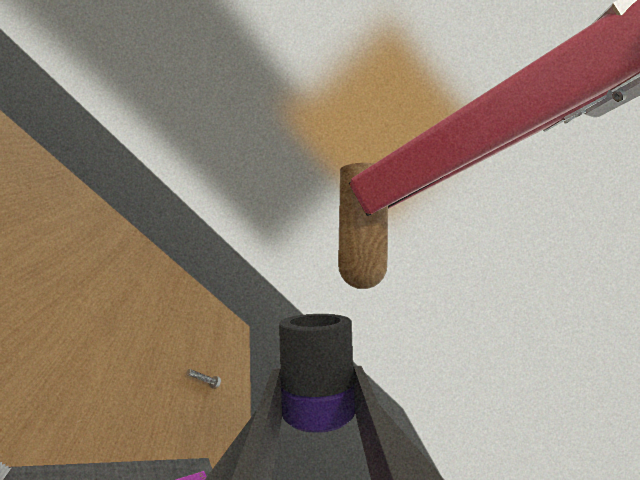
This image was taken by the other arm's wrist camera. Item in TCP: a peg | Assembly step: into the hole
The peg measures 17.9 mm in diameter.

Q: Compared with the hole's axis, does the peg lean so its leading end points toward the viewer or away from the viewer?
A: Toward
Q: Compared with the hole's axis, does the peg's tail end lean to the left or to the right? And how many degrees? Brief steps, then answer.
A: Leading end at [362, 289]
30 mm back along its center line: [363, 206]
If it were straight, that would be at [359, 205]
The difference has a component of 4.8 px to the right
At about 2.77 px/mm, that's 4.8 / 2.77 = 1.7 mm
Its tail end leans asin(1.7 / 30) = 3° that way, so its leading end points to the left
Answer: 3° right
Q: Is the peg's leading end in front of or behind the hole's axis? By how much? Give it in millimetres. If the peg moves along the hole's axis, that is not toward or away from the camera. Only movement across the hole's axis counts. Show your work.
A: Leading end at [362, 289], hole at [315, 320]
Gap along the axis ≈ 11.3 mm
Pushed straight in, it lands at [363, 320]
Its miss has a component of 0.8 px toward the viewer
Scale that way ≈ 0.61 px/mm
Offset = 0.8 / 0.61 = 1.3 mm
Answer: 1.3 mm in front
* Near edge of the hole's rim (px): [313, 326]
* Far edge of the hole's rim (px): [316, 315]
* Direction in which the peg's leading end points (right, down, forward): [-0.03, 0.99, -0.10]
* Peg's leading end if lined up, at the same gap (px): [314, 289]
